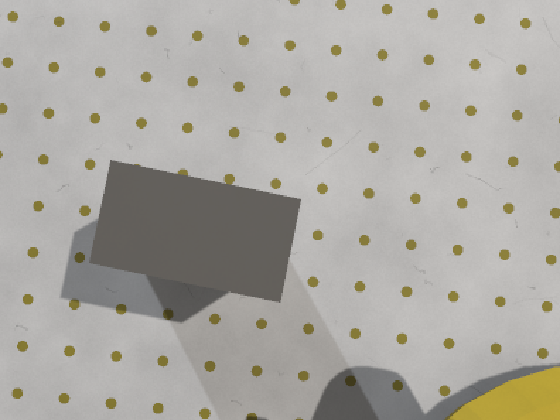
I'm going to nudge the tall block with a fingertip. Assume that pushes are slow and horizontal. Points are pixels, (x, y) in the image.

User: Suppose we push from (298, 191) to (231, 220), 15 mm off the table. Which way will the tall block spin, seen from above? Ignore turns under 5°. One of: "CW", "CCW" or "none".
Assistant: CW
